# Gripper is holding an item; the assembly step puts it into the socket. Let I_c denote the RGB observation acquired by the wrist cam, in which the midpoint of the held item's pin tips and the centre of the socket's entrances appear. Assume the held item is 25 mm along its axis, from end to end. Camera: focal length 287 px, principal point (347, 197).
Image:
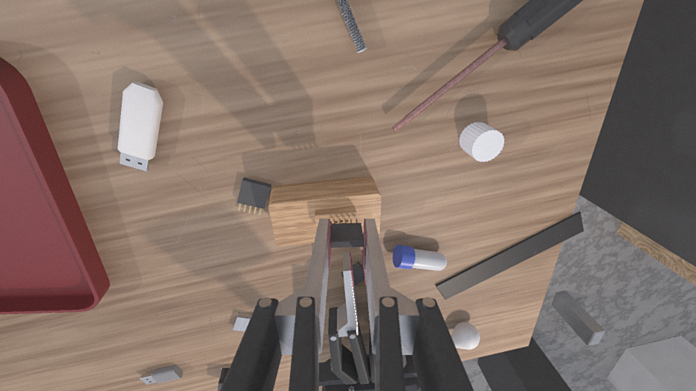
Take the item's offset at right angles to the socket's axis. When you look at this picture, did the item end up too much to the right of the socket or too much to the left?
right
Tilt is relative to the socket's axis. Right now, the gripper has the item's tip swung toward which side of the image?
Right
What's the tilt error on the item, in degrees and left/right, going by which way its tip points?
4.3° right
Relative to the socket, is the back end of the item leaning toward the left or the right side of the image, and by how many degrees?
Toward the left side, 4.3 degrees
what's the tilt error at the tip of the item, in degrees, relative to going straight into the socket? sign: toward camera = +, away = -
-4.2°
